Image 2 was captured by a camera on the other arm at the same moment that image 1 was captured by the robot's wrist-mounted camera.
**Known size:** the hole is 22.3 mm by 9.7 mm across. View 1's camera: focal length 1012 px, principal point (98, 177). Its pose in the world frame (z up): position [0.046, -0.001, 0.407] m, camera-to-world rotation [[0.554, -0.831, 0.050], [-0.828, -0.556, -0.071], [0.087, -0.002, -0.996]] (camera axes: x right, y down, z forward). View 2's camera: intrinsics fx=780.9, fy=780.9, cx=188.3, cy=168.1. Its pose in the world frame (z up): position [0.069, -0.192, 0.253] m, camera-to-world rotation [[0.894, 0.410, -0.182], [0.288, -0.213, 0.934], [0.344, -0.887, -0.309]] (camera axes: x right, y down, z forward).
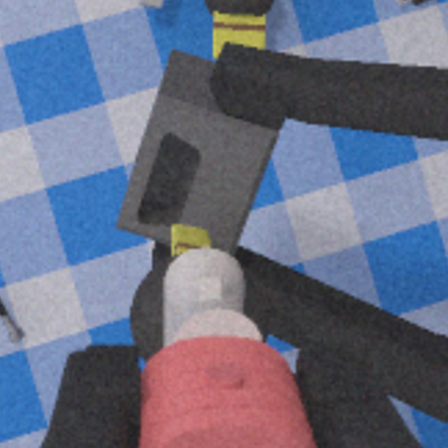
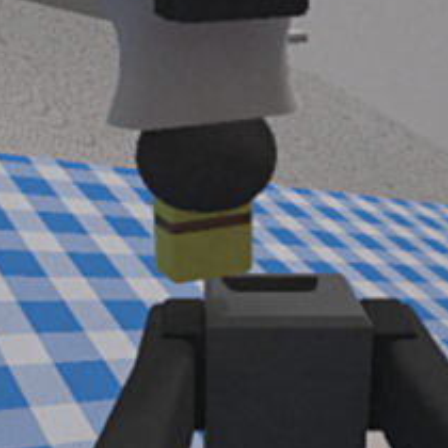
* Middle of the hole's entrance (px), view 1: (169, 183)
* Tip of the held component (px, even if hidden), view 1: (189, 264)
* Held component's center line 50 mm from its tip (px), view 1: (211, 387)
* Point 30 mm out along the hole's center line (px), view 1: (161, 230)
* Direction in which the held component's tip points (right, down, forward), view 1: [0.01, -0.35, 0.94]
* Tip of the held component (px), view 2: (207, 270)
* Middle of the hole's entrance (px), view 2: (270, 283)
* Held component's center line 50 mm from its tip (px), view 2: (204, 28)
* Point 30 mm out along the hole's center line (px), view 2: (274, 150)
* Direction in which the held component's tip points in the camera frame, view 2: [0.02, 0.94, 0.34]
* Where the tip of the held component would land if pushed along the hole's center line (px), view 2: (207, 300)
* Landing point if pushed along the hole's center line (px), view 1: (190, 253)
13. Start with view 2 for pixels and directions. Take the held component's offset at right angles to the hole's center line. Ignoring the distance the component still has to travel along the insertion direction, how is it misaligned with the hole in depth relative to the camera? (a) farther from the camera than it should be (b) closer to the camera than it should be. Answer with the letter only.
b
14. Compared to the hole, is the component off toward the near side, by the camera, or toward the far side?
Toward the near side, 11 mm.
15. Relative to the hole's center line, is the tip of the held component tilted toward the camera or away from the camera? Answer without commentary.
Away
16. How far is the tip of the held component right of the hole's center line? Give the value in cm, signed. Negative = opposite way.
-1.4
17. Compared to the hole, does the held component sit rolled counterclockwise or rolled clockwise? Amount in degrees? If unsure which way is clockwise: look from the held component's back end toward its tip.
Counterclockwise, 18°
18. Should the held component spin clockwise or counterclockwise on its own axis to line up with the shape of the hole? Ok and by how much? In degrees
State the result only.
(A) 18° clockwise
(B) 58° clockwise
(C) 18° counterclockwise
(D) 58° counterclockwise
A
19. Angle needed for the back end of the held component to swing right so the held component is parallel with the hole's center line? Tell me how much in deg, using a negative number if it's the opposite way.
1
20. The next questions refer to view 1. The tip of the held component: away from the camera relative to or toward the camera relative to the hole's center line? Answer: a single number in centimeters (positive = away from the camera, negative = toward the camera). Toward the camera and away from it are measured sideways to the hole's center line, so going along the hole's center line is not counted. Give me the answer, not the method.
1.6
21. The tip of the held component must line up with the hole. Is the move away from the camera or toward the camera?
Toward
